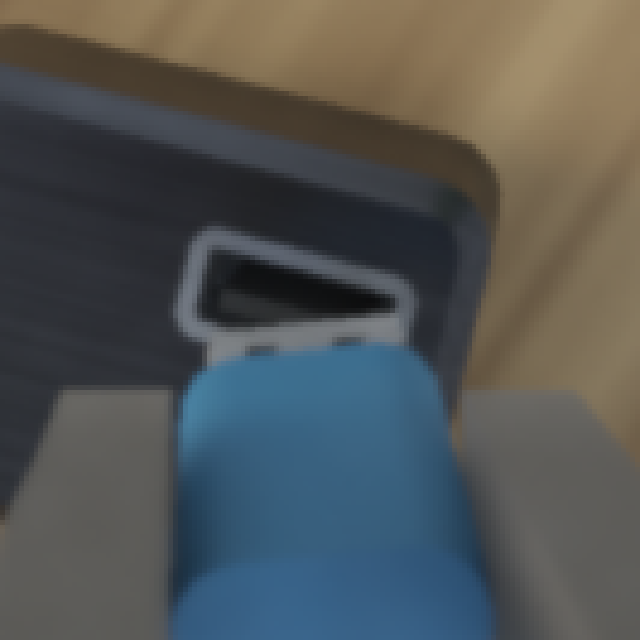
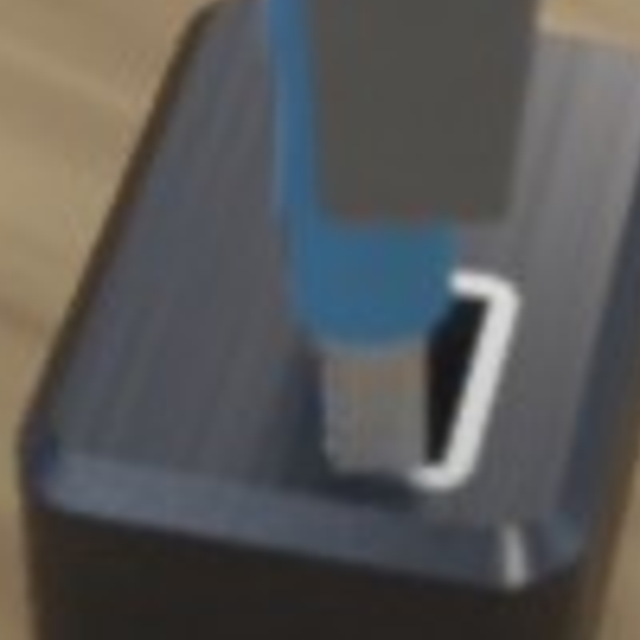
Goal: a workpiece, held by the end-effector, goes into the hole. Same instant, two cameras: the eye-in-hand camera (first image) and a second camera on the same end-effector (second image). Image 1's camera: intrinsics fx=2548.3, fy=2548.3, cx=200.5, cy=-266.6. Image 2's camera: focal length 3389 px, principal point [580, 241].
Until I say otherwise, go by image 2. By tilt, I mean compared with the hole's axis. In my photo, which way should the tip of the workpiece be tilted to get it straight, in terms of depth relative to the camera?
Toward the camera
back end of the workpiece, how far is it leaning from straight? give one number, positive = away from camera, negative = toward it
-8°
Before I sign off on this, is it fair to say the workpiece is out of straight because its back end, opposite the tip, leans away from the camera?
No
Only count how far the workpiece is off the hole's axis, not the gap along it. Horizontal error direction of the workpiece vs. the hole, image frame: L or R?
L
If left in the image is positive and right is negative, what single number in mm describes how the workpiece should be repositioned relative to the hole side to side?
-2.9 mm
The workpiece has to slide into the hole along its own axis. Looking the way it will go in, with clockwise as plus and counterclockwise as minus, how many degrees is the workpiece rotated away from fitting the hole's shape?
-20°
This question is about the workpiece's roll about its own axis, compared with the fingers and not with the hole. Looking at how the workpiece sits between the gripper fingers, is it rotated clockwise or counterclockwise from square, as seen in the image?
Counterclockwise
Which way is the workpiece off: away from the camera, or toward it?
toward
